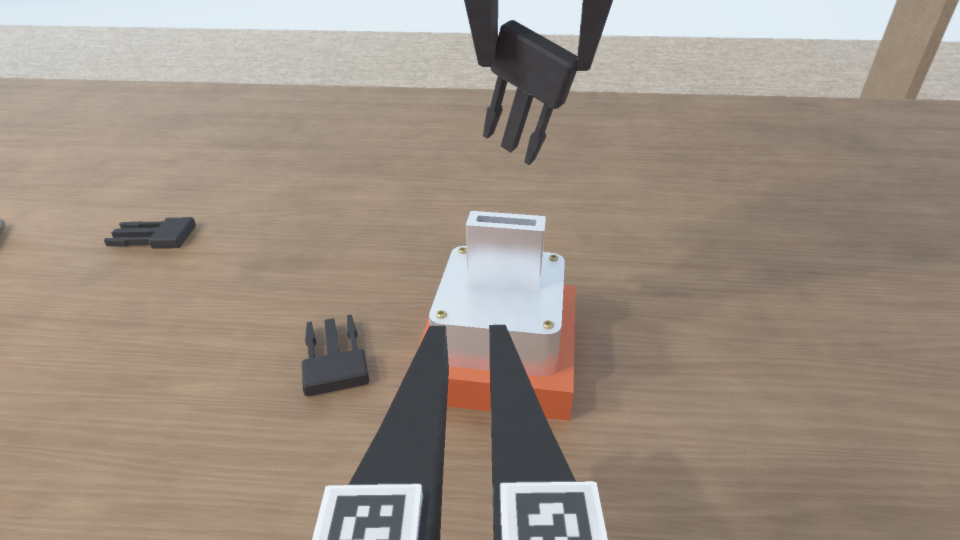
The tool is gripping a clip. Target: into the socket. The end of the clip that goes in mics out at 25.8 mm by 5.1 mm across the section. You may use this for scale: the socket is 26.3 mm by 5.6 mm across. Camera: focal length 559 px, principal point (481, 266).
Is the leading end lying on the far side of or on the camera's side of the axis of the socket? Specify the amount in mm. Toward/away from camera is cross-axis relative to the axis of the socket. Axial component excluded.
0 mm
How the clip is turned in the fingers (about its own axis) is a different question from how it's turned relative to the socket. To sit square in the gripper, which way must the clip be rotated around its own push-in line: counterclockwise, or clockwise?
It must be rotated counterclockwise, by 27 degrees.
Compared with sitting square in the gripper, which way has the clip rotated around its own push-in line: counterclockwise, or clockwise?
It has rotated clockwise, by 27 degrees.
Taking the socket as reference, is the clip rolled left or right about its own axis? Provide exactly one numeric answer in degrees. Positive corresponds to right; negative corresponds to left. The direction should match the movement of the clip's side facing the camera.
-25
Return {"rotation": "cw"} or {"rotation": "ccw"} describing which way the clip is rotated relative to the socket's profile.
{"rotation": "cw"}
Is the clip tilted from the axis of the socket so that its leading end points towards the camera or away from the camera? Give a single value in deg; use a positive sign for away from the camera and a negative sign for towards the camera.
19
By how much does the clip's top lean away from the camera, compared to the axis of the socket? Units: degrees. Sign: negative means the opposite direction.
-19
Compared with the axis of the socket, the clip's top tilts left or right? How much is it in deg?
Right, 12°
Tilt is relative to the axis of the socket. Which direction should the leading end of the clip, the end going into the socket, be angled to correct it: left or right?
right
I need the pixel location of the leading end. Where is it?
(508, 147)
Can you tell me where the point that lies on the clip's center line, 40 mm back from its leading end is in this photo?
(535, 60)
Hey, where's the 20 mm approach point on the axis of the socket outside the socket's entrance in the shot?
(507, 178)
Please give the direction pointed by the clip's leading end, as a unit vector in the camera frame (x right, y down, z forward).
[-0.19, 0.59, 0.79]
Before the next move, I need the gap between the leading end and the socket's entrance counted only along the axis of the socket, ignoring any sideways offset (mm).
34 mm
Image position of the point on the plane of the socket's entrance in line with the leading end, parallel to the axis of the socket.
(506, 220)
